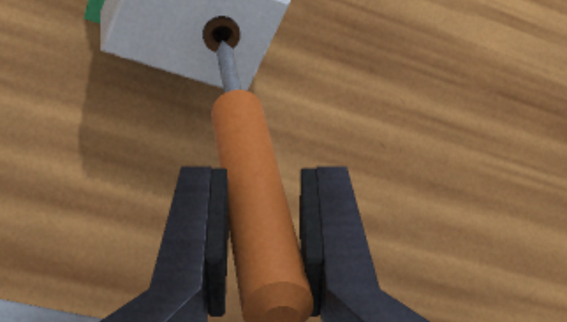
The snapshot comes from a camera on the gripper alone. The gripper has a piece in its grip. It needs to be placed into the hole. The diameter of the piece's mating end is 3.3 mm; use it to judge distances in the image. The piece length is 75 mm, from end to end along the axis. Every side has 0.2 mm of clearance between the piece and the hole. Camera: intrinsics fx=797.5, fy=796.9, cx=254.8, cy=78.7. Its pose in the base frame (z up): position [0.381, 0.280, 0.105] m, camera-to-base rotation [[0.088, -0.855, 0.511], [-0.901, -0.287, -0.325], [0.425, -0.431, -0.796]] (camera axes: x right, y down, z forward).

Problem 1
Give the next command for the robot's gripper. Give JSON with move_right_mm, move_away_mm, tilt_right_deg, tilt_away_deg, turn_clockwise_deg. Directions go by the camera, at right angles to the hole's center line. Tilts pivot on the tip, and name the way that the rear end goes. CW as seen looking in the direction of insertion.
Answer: {"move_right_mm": 0.2, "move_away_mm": -1.2, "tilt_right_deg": 2, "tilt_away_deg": 0, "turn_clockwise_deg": 0}
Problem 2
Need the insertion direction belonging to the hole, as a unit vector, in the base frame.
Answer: [0.83, 0.00, -0.55]
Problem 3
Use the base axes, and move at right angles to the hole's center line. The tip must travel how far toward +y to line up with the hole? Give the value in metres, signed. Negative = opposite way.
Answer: +0.0006
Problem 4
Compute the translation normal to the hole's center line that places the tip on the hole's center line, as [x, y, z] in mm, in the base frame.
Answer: [0.6, 0.6, 0.8]
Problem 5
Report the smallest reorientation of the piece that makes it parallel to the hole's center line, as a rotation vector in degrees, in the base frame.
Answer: [1, 2, 1]
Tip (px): x=222, y=41
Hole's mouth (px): x=221, y=36
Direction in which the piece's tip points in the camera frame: [-0.13, -0.49, 0.86]
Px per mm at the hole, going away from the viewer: 4.4
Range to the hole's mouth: 16.1 cm
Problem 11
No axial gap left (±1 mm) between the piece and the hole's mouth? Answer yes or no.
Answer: Yes
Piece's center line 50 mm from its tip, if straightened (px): x=265, y=188
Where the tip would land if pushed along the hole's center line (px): x=222, y=41
